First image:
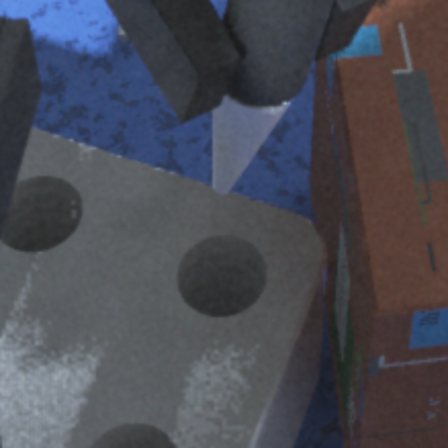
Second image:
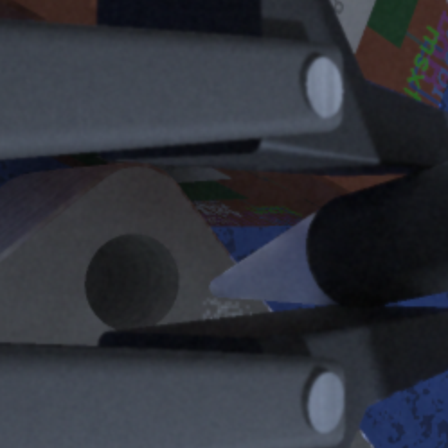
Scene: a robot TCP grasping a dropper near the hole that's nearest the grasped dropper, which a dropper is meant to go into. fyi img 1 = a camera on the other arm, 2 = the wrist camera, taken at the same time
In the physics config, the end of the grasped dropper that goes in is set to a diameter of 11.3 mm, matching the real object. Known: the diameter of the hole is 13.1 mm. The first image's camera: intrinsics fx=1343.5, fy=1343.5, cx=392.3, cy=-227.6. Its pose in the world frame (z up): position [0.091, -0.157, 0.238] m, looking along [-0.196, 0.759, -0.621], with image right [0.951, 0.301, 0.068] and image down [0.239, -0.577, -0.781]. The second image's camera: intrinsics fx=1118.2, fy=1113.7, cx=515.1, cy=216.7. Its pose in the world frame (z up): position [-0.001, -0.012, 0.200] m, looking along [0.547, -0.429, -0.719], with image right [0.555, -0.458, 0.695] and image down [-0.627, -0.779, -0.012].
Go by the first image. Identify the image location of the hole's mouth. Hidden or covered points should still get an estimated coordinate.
(222, 275)

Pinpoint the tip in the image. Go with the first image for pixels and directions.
(221, 187)

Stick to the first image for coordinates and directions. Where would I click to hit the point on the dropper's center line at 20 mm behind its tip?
(251, 93)

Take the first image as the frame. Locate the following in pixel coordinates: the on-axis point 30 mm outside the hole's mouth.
(219, 149)

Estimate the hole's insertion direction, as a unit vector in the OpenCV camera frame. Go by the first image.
[-0.07, 0.78, 0.62]

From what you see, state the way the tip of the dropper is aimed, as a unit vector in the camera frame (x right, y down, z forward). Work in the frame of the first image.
[-0.26, 0.77, 0.58]

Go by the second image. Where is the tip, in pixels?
(218, 287)

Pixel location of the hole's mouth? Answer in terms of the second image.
(133, 282)

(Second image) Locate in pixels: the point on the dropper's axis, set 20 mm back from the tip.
(324, 260)

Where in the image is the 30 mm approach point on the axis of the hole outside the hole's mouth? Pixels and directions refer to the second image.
(252, 290)

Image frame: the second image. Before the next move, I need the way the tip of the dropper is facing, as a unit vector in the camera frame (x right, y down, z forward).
[-0.74, 0.19, 0.65]

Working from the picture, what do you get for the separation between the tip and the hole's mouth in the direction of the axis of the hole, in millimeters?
21.8

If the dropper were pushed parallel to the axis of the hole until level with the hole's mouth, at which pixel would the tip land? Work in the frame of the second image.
(135, 282)

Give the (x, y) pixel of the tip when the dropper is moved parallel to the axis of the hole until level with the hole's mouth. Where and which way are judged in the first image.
(223, 276)

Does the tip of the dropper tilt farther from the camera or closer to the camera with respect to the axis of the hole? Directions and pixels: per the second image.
Closer

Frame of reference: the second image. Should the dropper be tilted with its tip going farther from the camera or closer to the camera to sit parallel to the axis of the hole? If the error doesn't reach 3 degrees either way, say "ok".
Farther

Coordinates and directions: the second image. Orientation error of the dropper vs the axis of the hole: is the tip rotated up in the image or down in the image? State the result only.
Down
